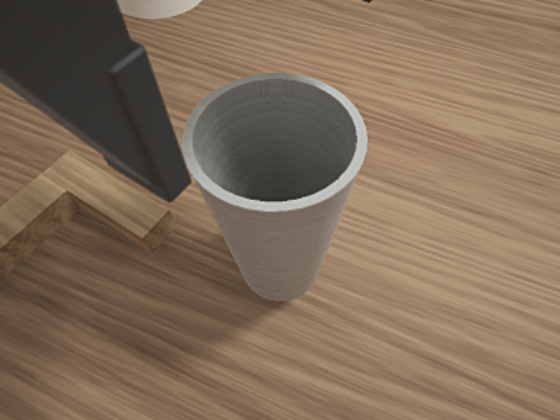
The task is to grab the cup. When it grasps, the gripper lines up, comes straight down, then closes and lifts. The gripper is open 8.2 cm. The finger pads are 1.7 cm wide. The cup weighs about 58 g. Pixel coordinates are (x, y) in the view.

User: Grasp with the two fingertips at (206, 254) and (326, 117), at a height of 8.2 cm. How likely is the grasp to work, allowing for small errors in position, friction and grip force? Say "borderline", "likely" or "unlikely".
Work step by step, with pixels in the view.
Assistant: Way in: clear.
The fingers overlap it by 2.4 cm from their tips.
Width at the pads: 6.2 cm
Once gripped, the pads press on it head-on.
Weight: about 58 g
Center of mass: (278, 217), 0.1 cm horizontally from the middle of where it's gripped
The pads can hold that.
Answer: likely
